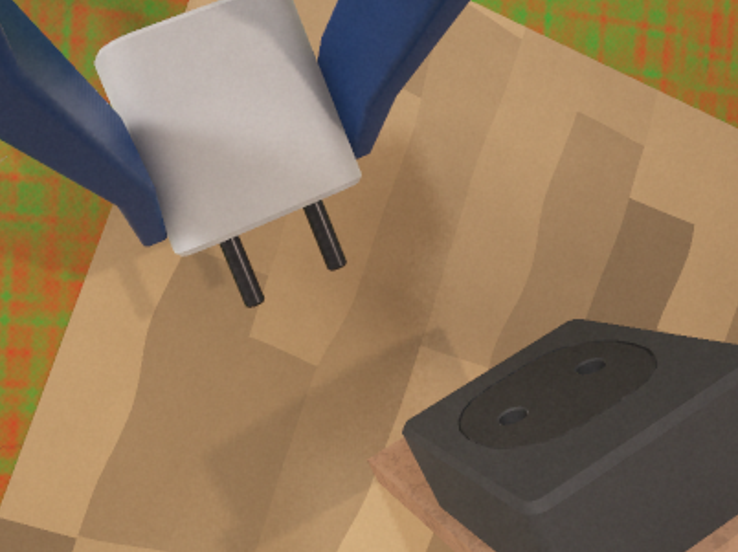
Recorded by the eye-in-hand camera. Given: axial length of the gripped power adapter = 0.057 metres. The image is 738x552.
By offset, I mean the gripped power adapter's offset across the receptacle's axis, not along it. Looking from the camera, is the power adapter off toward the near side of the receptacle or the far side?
Far side
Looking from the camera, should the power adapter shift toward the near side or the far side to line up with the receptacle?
Near side
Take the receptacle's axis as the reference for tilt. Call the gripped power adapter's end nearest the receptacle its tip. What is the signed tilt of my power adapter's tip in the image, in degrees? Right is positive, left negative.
-5°
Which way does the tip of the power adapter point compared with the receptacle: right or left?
Left
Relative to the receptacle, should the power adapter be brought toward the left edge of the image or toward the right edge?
It should be brought toward the right edge.
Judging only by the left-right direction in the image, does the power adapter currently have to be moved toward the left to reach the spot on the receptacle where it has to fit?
No
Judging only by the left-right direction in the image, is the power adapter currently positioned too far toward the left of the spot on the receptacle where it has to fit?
Yes
